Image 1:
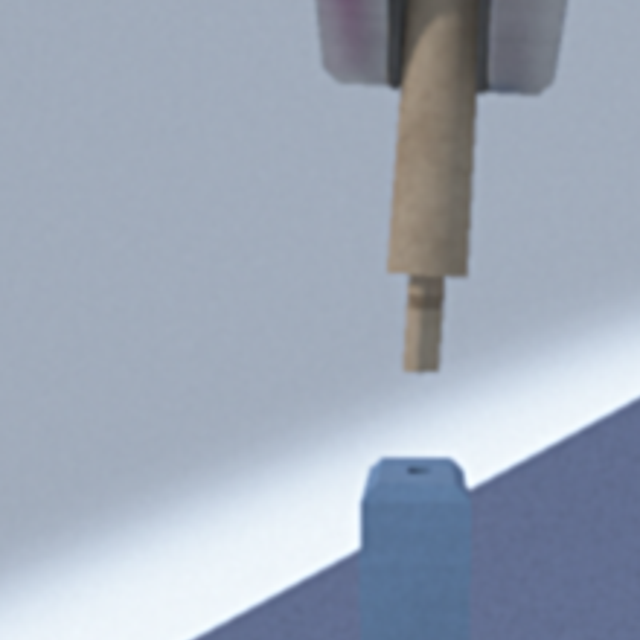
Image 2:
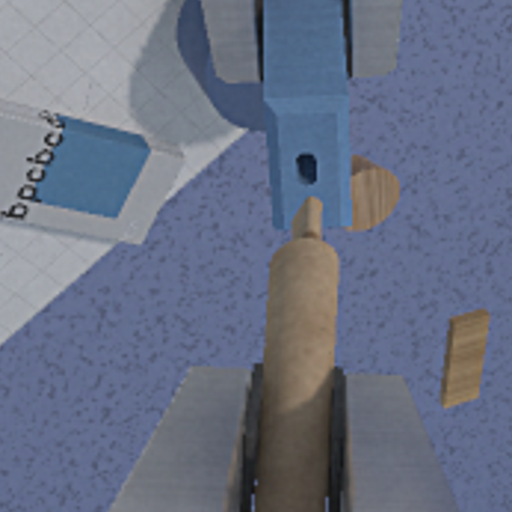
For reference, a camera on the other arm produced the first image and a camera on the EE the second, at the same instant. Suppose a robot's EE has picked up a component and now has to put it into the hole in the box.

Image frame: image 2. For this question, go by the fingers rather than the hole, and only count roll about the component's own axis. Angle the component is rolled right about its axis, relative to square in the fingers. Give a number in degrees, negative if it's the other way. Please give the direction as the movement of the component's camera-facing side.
24
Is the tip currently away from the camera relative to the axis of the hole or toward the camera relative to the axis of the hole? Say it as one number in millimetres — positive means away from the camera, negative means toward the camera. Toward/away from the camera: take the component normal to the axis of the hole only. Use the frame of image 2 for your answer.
-2.0
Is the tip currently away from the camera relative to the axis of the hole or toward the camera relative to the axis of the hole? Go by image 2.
Toward
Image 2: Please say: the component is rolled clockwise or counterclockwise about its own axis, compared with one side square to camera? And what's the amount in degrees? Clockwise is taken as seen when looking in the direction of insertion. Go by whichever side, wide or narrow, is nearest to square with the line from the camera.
24° clockwise
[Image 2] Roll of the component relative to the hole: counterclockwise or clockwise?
Clockwise
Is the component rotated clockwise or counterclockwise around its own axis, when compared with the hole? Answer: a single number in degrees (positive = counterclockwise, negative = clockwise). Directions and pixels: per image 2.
-29
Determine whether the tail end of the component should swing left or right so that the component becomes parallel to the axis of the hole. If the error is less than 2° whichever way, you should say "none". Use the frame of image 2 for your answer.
Right
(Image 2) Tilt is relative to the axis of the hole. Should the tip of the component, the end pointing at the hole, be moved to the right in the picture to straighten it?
No
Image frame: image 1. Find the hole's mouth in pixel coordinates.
(420, 470)
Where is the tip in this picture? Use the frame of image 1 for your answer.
(421, 371)
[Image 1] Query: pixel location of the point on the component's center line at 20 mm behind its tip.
(433, 175)
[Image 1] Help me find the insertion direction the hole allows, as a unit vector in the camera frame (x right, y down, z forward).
[-0.01, 0.99, 0.12]
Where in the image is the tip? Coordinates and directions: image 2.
(307, 211)
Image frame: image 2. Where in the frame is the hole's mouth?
(306, 169)
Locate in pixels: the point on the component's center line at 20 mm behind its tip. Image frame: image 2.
(300, 328)
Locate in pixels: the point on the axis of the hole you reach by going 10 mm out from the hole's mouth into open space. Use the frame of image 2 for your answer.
(308, 219)
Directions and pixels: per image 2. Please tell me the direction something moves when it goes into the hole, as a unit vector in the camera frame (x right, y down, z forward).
[-0.06, -0.61, 0.79]
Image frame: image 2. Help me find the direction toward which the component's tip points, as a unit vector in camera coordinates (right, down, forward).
[0.00, -0.61, 0.79]
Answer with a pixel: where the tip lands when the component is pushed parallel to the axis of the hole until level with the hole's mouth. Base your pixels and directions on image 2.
(305, 157)
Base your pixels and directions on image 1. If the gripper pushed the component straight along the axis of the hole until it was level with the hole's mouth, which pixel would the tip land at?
(420, 472)
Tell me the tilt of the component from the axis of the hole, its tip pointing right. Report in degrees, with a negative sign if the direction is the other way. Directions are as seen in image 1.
-3
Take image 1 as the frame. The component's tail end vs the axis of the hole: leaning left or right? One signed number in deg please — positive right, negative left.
3
